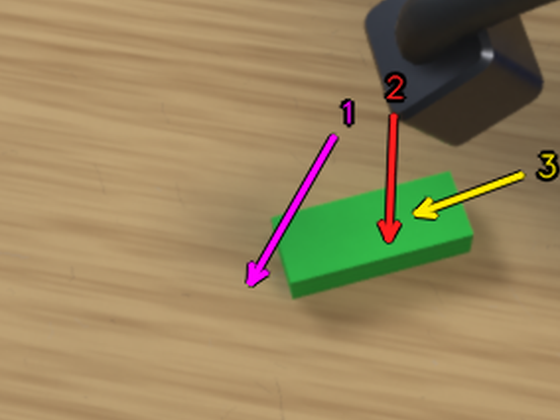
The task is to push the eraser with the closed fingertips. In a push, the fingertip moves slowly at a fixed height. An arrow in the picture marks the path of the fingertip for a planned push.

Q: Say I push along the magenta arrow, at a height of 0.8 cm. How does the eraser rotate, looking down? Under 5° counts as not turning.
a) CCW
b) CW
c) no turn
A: a
